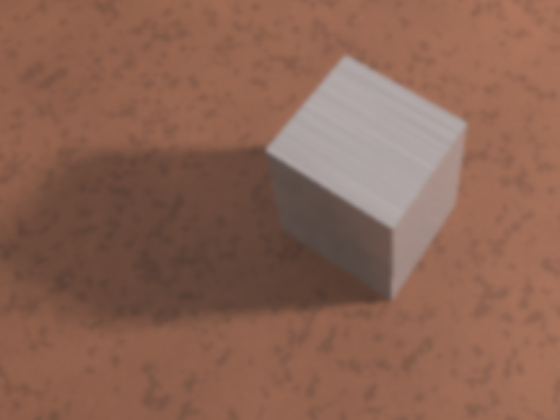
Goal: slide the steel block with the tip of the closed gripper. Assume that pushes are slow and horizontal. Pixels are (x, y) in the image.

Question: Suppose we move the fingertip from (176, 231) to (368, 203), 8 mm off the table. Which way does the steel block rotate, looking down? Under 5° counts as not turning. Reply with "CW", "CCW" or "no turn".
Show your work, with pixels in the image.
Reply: In the image, it goes mostly right.
The center of mass is at (368, 180). Projected to the push's height, it's at (369, 202).
The push's line passes through the center of mass.
Pushing right, through the center of mass, slides it with almost no turn.
Answer: no turn
